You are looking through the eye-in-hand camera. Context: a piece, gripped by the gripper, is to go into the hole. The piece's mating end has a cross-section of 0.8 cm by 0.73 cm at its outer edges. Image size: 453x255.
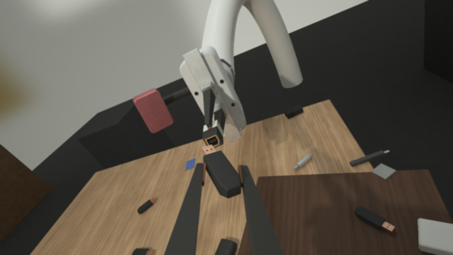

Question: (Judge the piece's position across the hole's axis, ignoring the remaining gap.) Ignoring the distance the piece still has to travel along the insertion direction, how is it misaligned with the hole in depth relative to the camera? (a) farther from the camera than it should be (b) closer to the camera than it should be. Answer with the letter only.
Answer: b

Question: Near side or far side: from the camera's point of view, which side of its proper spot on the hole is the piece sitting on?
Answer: Near side

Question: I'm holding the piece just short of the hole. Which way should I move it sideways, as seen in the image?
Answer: Right.

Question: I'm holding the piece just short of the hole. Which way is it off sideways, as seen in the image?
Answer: Left.

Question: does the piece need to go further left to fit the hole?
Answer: no

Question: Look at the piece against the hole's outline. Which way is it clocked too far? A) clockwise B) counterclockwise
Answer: A

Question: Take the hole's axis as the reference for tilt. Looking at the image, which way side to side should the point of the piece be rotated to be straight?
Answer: Right

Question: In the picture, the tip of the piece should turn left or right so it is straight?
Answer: right

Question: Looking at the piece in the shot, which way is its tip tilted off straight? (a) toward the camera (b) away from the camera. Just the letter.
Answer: a

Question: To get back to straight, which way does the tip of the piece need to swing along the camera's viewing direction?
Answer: Away from the camera

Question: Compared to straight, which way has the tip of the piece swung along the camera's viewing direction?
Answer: Toward the camera
